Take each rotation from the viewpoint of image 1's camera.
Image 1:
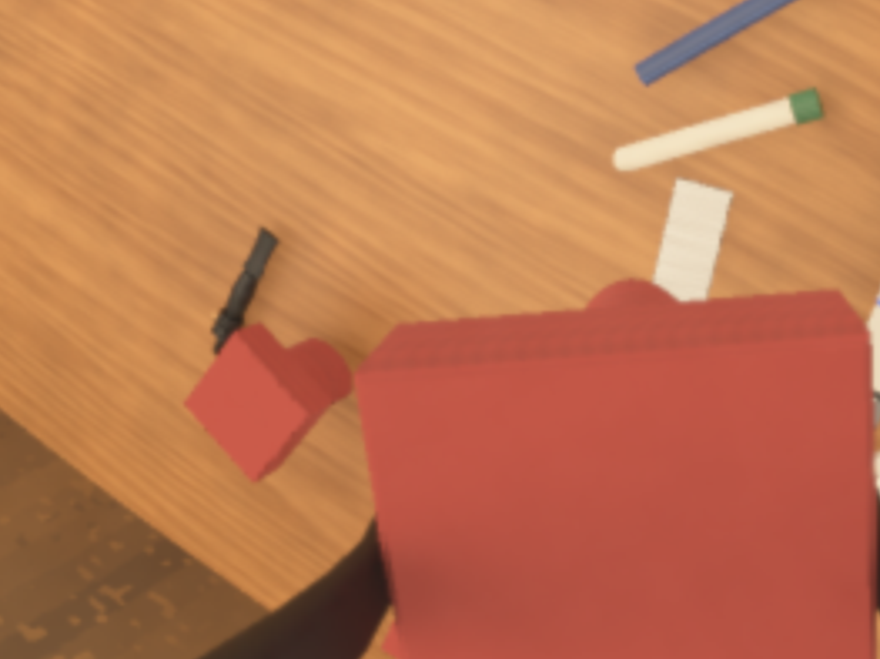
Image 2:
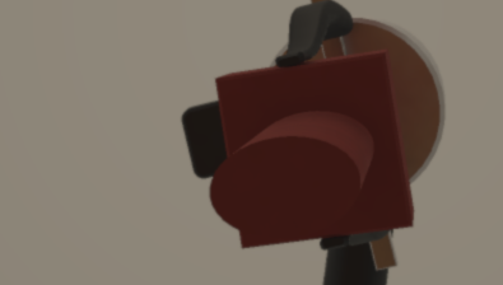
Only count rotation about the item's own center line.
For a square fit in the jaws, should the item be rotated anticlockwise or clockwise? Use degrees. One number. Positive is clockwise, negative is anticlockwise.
5

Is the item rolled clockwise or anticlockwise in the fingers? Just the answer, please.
anticlockwise
